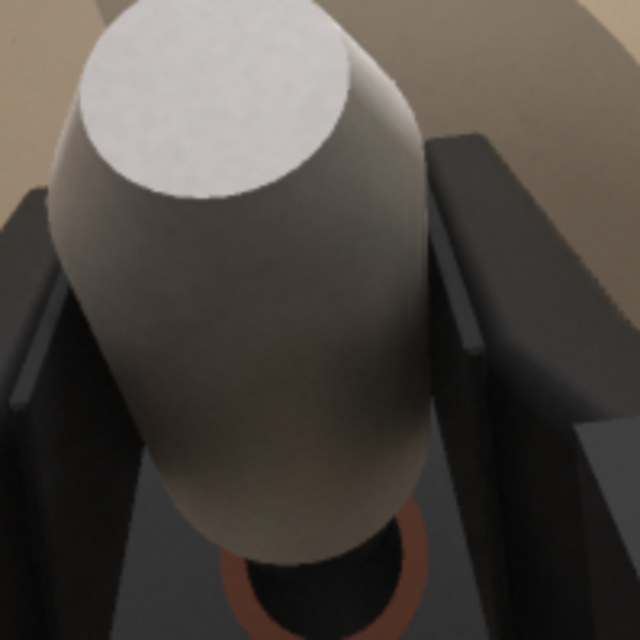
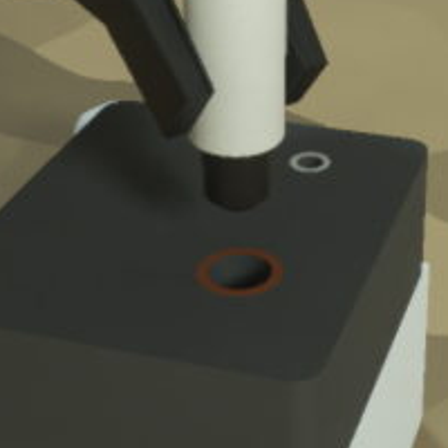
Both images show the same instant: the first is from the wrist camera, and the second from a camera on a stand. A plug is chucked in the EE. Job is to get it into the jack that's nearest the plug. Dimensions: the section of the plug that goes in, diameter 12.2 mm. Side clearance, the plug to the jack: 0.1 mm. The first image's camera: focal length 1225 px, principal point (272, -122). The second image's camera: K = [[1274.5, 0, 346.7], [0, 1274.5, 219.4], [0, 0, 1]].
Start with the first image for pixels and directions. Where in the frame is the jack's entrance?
(323, 550)

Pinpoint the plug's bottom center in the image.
(308, 491)

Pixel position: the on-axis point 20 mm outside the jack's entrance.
(303, 473)

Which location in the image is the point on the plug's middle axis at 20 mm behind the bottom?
(280, 369)

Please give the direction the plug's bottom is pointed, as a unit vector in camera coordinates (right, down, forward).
[0.10, 0.70, 0.70]

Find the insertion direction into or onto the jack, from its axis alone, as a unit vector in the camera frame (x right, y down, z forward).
[0.10, 0.66, 0.74]

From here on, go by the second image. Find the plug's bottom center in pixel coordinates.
(236, 198)

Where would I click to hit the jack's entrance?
(239, 271)

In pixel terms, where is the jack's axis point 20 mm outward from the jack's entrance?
(236, 178)

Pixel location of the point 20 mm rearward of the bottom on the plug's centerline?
(235, 101)

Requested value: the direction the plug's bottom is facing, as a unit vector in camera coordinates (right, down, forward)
[-0.04, 0.83, 0.55]

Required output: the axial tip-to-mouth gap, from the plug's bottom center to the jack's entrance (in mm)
15.9

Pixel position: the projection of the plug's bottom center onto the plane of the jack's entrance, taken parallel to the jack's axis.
(239, 271)

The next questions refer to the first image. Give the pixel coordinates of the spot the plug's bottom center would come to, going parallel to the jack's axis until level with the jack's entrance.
(323, 550)

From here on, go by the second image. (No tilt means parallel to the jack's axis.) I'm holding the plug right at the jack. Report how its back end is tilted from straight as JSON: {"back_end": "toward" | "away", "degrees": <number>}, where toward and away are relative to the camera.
{"back_end": "toward", "degrees": 3}

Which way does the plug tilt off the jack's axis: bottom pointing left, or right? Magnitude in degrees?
1 degree left

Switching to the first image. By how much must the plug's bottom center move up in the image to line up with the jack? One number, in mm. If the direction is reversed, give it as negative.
0.0
